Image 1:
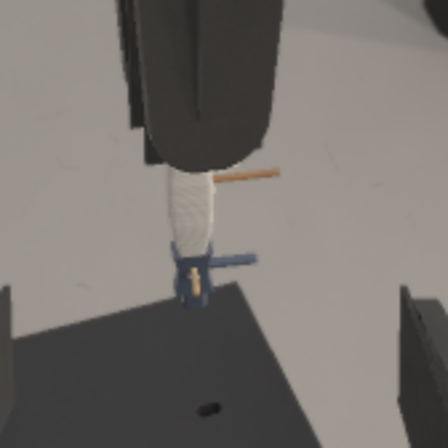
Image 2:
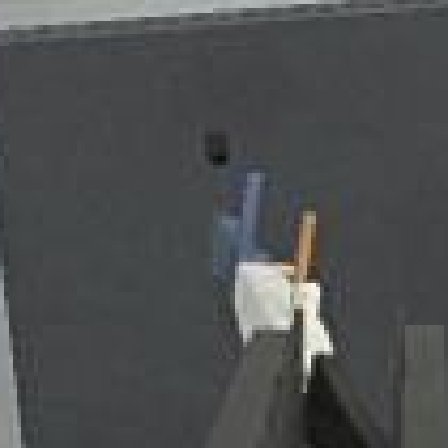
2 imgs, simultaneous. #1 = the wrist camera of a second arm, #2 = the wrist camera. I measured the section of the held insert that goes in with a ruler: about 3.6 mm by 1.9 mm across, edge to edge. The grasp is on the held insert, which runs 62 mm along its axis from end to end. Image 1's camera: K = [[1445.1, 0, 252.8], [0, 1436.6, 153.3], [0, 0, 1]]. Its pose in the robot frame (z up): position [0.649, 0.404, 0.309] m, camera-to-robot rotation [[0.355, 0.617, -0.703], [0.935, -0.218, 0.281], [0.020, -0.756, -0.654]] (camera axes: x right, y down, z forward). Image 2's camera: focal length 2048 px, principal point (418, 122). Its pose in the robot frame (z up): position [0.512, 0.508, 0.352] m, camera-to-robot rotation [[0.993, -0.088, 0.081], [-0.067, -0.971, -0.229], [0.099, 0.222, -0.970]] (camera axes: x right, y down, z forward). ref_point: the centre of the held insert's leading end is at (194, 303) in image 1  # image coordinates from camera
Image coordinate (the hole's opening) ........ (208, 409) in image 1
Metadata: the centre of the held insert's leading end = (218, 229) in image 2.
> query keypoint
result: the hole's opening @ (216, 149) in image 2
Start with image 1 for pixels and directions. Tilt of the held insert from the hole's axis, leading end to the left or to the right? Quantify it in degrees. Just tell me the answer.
Right, 1 degree
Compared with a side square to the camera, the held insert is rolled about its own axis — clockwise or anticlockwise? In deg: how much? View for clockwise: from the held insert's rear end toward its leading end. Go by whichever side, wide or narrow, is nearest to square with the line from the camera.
Hard to tell from this view: probably between 2 degrees clockwise and 34 degrees anticlockwise. A closer look or another angle would help.
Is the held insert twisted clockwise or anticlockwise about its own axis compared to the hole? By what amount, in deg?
Unclear from this view: somewhere between 33 degrees clockwise and 1 degree clockwise. A closer look or another angle would help.
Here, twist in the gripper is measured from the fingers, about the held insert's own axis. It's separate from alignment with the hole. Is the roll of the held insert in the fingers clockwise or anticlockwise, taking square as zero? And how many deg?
Unclear from this view: probably between 37 degrees clockwise and 6 degrees clockwise. I'd look again from closer, or from another side.
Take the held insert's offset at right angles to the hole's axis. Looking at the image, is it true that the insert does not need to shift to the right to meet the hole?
No
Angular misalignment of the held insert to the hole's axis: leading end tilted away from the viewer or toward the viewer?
Away
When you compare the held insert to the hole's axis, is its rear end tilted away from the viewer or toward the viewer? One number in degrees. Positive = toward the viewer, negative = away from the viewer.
+12
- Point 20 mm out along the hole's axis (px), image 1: (208, 325)
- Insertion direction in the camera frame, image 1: [-0.02, 0.76, 0.65]
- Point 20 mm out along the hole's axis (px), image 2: (217, 193)
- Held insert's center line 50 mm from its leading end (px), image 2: (344, 435)
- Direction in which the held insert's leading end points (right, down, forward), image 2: [-0.29, -0.28, 0.92]
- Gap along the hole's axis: 25.5 mm
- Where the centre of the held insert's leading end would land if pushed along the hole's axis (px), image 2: (217, 168)
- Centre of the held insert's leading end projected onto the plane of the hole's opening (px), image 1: (195, 412)
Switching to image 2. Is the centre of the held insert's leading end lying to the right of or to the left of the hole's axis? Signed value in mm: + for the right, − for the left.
0.0
